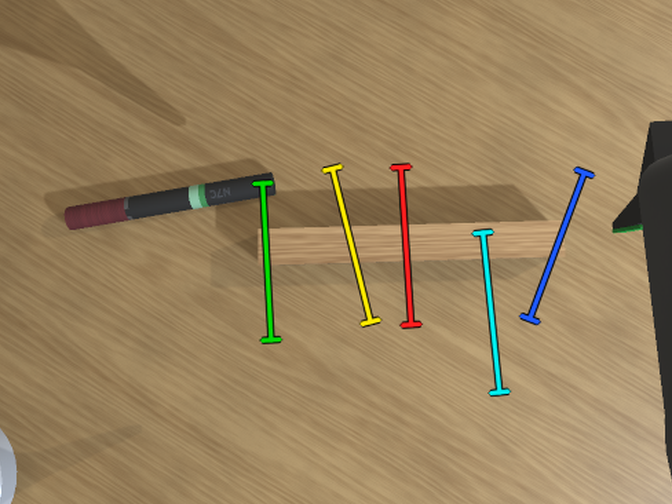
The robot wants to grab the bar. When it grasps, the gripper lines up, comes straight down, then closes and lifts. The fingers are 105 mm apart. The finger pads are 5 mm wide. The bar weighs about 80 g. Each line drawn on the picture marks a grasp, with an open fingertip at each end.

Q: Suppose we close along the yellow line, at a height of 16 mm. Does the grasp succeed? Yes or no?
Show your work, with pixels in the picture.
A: Open fingertips: (332, 168) and (370, 321)
Way in: clear.
The fingers overlap it by 12 mm from their tips.
Width at the pads: 24 mm
Once gripped, the pads press on it about 15° from head-on.
Weight: about 80 g
Center of mass: (410, 243), 39 mm horizontally from the middle of where it's gripped
The pads can hold that.
Answer: Yes
